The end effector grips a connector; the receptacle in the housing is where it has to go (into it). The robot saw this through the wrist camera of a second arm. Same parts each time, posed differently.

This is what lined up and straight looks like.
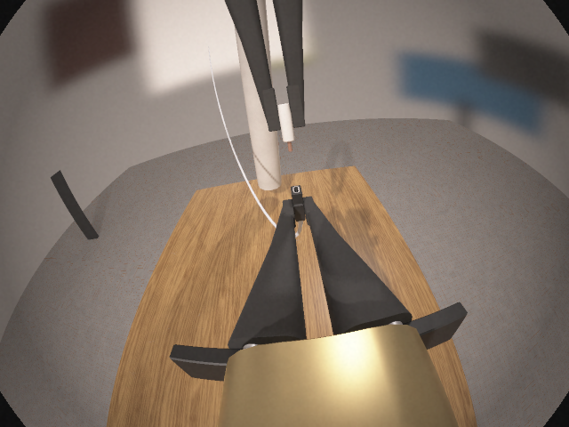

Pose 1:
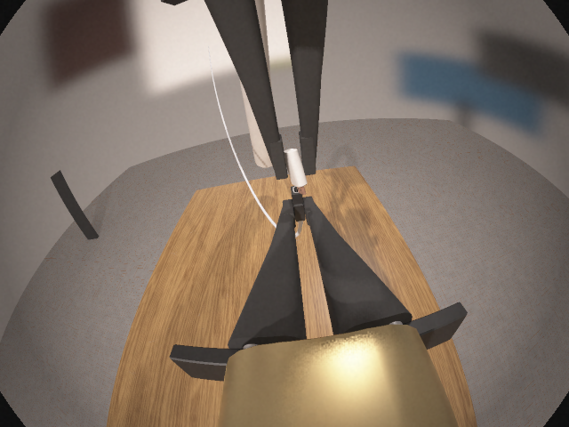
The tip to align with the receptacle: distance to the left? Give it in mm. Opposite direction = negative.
3.9

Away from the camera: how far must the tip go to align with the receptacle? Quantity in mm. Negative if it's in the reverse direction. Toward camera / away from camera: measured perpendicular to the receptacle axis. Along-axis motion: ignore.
8.3

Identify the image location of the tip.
(302, 193)

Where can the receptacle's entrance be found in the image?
(296, 189)

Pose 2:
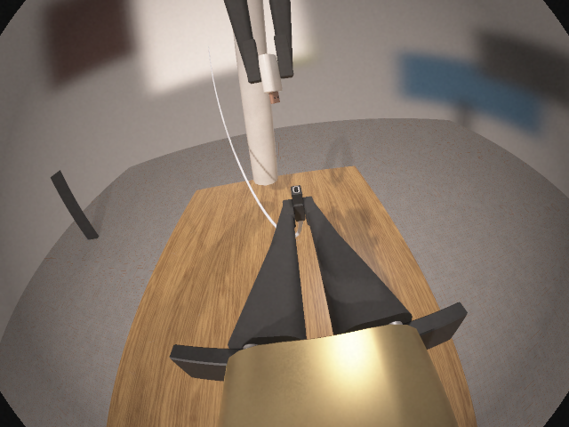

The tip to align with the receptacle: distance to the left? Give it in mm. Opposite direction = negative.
-4.4

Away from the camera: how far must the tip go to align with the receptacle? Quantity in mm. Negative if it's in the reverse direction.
4.0

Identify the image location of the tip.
(275, 103)

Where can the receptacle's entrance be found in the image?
(296, 189)

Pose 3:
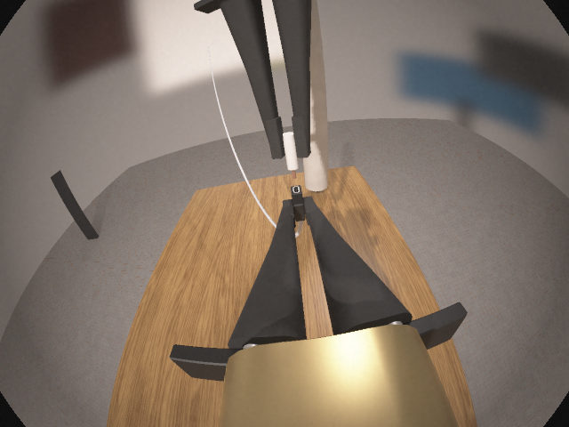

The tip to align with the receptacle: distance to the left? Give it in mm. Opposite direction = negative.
0.0

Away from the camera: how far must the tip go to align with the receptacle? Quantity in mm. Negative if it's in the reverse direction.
0.0

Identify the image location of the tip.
(294, 176)

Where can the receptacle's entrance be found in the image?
(296, 189)

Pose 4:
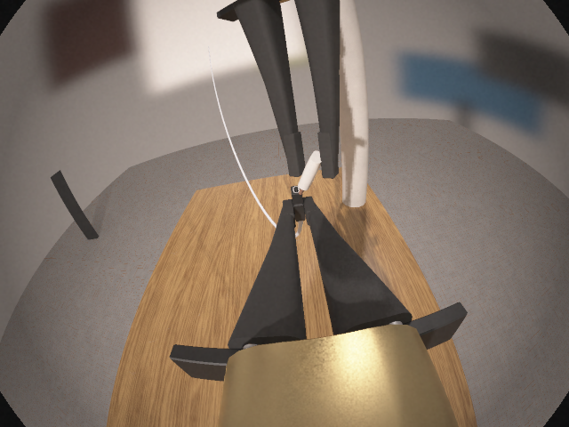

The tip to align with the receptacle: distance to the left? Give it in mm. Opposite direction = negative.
3.8

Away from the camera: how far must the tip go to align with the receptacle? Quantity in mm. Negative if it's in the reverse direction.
8.3

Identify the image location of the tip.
(301, 190)

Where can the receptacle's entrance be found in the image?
(296, 189)
